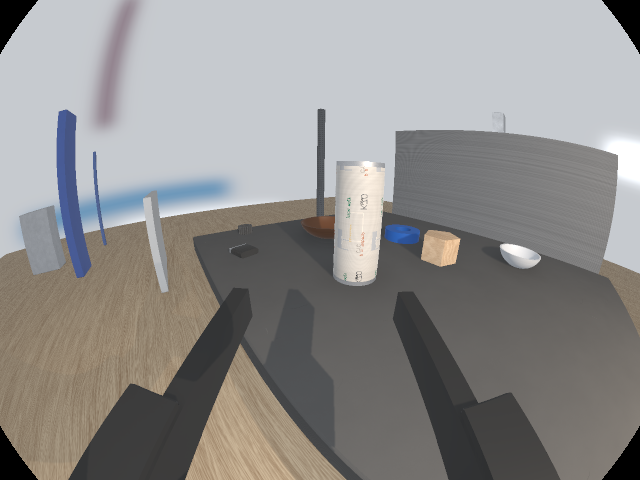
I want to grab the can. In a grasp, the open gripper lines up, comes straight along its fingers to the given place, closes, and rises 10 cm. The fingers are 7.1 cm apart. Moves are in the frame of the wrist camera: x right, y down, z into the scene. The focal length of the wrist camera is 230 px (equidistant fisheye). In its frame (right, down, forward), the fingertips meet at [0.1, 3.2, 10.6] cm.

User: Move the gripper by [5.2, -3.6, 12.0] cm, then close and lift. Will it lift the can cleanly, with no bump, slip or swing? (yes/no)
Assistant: no
